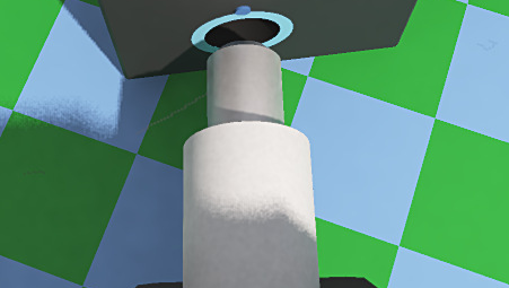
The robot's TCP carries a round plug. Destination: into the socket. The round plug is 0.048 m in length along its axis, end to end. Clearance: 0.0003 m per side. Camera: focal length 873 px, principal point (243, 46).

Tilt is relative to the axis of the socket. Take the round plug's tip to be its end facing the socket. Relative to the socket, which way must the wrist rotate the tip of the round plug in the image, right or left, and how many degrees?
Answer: Left, 5 degrees
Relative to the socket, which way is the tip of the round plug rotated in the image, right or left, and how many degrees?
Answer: Right, 5 degrees
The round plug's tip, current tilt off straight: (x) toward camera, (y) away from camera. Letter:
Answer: y
